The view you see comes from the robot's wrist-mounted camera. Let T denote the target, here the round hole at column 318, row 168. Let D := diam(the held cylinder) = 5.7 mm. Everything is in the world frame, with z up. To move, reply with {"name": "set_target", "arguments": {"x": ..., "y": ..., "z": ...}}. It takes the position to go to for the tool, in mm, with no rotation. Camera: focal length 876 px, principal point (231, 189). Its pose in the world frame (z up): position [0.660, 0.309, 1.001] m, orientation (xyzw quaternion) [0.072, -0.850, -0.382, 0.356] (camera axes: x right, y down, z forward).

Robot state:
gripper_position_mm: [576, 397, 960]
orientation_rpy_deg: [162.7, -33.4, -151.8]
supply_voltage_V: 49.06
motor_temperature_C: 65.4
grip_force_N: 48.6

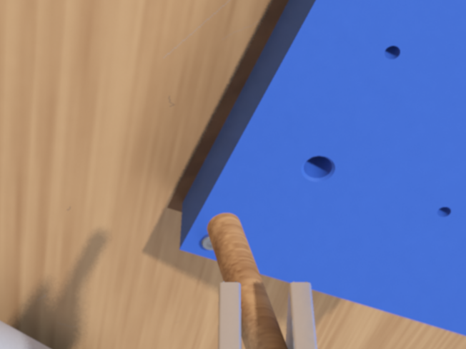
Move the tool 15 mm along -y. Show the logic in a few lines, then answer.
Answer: Now at [576, 397, 960]
Move by [0, -15, 0]
x: 576 + 0 = 576
y: 397 - 15 = 382
z: 960 + 0 = 960
Final answer: {"name": "set_target", "arguments": {"x": 576, "y": 382, "z": 960}}
